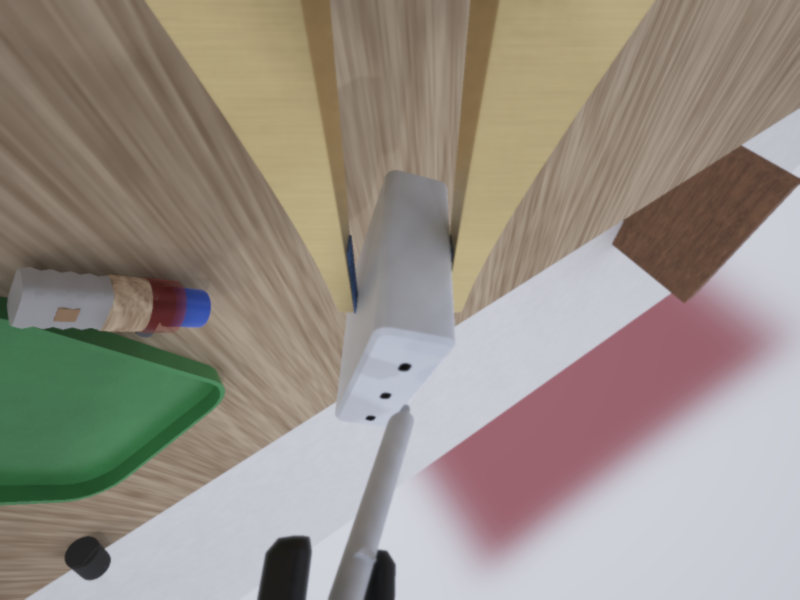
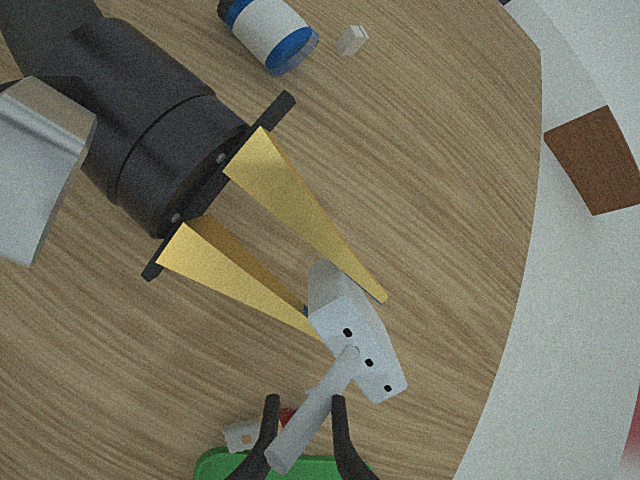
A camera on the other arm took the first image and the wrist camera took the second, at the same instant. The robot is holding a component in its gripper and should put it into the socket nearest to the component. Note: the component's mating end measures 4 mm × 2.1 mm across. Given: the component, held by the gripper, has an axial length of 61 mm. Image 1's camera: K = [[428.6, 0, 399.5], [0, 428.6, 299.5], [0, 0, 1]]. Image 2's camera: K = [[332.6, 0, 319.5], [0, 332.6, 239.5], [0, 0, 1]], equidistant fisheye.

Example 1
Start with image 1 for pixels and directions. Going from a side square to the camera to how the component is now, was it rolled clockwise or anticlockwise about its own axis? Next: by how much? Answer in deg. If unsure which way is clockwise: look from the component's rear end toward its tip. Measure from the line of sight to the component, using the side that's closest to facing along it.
Unclear from this view: probably between 19° clockwise and 10° anticlockwise. A closer look or another angle would help.
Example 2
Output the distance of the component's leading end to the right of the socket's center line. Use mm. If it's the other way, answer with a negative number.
0.4
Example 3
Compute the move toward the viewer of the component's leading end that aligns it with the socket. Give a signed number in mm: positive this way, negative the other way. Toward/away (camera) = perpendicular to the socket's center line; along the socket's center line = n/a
3.2
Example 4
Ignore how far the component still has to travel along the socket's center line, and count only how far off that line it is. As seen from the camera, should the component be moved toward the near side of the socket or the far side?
near
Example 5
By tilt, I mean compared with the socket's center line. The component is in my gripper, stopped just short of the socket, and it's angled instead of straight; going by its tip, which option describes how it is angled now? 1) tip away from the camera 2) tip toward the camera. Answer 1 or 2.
1
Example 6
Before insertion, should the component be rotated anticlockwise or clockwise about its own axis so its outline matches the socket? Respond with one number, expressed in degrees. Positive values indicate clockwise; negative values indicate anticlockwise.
-5
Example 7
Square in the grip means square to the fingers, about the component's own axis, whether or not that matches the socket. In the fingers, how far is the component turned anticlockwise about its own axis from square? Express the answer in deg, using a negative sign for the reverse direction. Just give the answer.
27
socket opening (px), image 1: (404, 367)
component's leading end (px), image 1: (405, 408)
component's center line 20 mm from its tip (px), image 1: (382, 481)
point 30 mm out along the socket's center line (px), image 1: (401, 501)
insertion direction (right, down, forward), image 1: [0.03, -0.81, 0.58]
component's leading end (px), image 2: (356, 349)
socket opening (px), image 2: (347, 332)
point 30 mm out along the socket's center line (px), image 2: (357, 381)
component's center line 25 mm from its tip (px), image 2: (333, 384)
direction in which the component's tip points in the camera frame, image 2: [0.39, -0.16, 0.91]
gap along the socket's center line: 9.1 mm
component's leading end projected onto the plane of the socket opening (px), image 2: (353, 336)
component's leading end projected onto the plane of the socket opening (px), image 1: (406, 373)
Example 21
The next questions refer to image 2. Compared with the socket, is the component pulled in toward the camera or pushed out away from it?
Pushed out
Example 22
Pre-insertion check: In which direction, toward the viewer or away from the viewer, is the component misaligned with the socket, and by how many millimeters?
Away from the viewer, 2.4 mm
